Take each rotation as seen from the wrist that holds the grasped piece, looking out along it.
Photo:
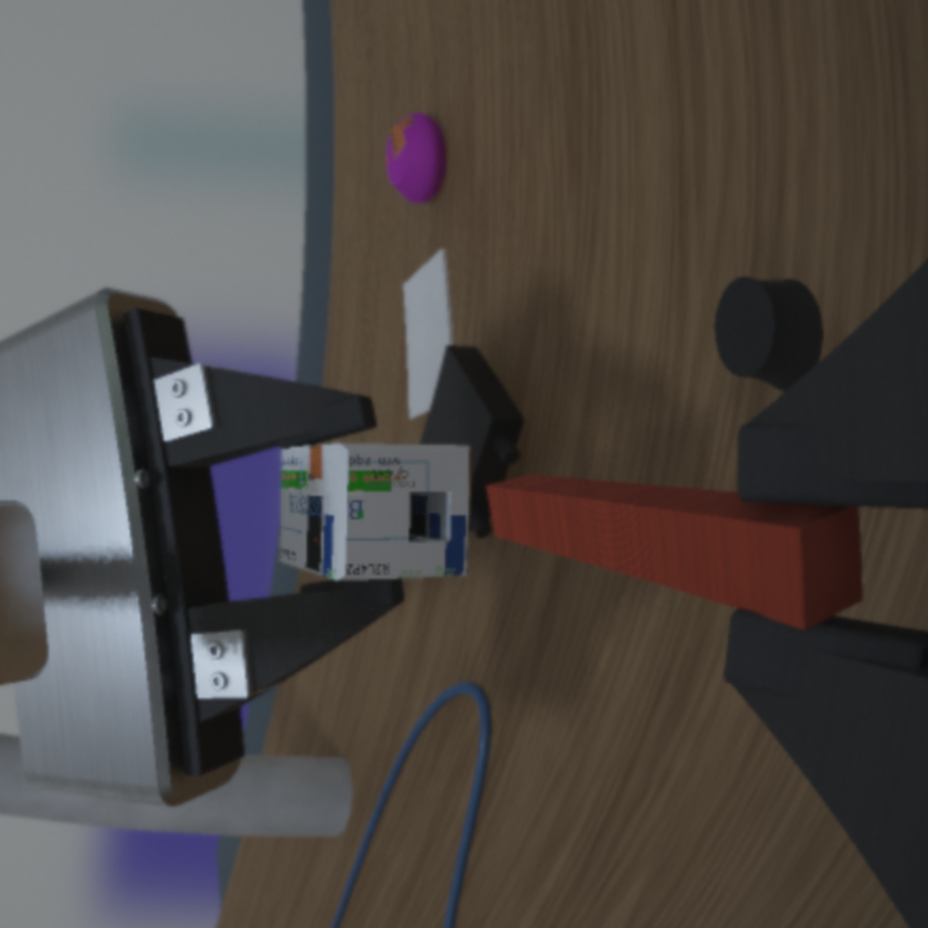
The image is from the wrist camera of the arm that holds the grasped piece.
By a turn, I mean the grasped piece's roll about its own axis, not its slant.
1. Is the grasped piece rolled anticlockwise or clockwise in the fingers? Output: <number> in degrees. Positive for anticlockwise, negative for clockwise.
12.9
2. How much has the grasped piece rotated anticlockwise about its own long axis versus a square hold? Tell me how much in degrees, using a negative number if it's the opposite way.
12.9
